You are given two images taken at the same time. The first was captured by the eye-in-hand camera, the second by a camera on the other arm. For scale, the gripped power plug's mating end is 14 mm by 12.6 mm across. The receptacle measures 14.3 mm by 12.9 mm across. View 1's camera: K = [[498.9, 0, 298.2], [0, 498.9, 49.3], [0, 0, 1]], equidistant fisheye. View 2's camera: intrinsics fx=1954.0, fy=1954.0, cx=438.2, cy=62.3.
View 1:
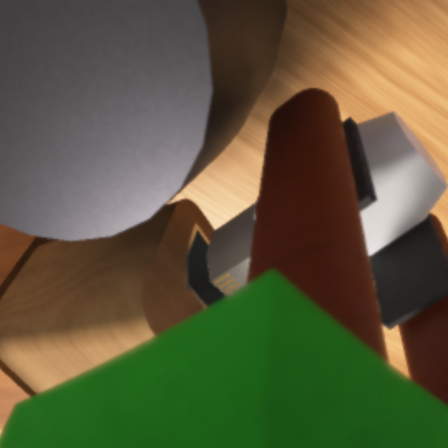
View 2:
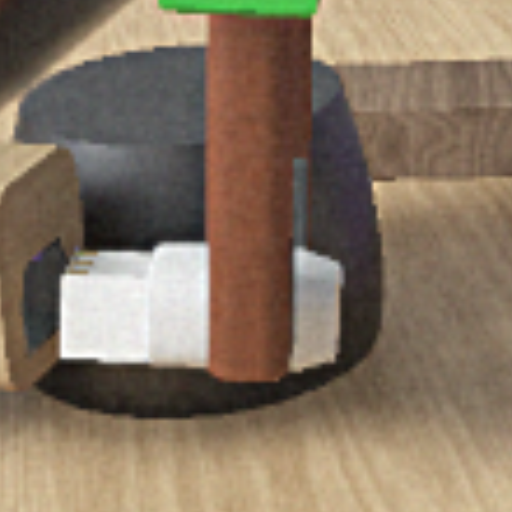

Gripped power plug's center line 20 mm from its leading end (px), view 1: (319, 220)
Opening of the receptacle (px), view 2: (46, 294)
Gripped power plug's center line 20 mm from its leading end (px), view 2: (200, 305)
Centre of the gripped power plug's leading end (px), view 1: (233, 275)
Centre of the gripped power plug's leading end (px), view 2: (69, 300)
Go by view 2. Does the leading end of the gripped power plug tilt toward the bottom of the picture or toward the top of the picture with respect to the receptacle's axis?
Down
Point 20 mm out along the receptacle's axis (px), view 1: (308, 248)
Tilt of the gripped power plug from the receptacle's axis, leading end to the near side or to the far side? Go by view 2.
Near side
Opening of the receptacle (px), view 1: (209, 277)
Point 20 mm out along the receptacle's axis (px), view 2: (167, 305)
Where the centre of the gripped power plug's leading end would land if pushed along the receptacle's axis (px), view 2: (43, 298)
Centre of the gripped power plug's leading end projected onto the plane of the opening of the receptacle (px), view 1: (213, 281)
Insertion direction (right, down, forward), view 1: [-0.90, 0.40, 0.17]
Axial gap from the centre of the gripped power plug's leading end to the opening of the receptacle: 4.4 mm
